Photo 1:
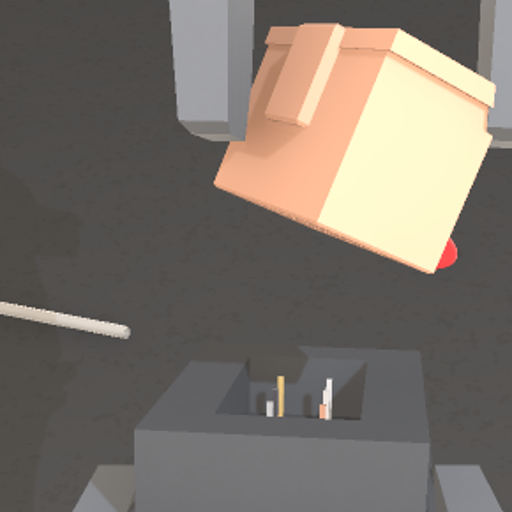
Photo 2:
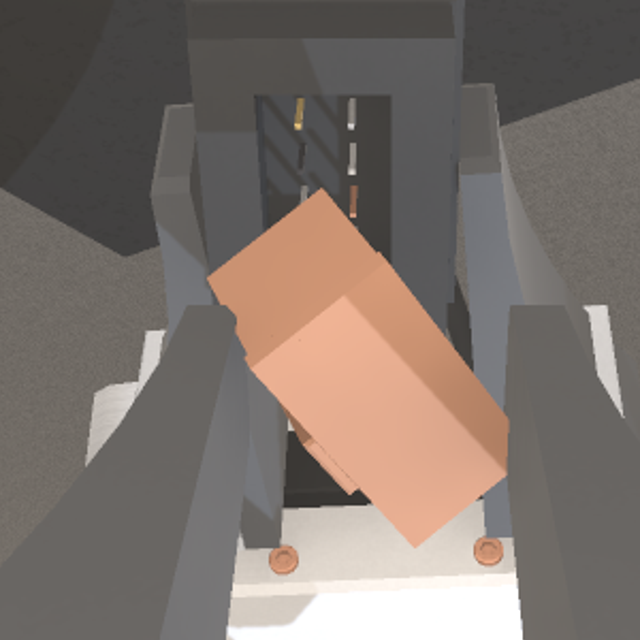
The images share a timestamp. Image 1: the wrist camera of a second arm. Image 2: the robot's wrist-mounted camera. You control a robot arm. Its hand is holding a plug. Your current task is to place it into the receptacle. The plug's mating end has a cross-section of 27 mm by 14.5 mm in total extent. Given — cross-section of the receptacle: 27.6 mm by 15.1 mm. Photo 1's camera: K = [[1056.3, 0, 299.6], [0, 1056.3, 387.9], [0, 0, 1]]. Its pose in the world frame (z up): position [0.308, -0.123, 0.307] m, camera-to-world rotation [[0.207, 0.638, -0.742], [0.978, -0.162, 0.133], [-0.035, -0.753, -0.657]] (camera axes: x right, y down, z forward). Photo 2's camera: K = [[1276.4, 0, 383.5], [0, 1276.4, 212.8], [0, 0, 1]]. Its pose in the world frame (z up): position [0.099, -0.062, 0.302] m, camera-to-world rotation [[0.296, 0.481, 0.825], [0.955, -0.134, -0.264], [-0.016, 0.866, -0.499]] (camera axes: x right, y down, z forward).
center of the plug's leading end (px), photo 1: (315, 227)
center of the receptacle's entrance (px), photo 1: (298, 384)
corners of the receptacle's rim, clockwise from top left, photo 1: (250, 355), (367, 360), (360, 420), (214, 413)
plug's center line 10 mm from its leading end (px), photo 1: (351, 139)
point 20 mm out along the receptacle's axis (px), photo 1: (302, 208)
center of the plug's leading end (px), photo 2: (335, 318)
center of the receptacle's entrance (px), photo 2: (326, 200)
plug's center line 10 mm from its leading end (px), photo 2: (368, 365)
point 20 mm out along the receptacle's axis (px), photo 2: (318, 306)
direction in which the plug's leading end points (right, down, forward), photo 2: [-0.35, -0.39, 0.85]
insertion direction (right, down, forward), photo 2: [0.00, -0.55, 0.84]
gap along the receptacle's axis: 18.3 mm
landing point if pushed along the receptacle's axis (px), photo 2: (340, 221)
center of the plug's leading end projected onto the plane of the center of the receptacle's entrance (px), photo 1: (310, 391)

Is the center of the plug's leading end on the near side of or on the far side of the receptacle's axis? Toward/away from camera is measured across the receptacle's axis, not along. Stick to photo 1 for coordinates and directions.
near side

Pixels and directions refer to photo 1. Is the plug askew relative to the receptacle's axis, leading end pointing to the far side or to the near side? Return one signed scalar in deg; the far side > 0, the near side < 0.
-7

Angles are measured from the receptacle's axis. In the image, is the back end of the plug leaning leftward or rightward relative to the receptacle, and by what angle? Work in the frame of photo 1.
Rightward, 21°

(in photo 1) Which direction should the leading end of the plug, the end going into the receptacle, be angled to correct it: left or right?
right

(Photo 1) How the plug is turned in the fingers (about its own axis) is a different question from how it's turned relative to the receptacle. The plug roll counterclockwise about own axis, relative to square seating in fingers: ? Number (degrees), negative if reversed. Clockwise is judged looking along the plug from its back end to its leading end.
33

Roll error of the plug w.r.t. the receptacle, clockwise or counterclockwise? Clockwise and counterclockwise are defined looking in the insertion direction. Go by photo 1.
counterclockwise
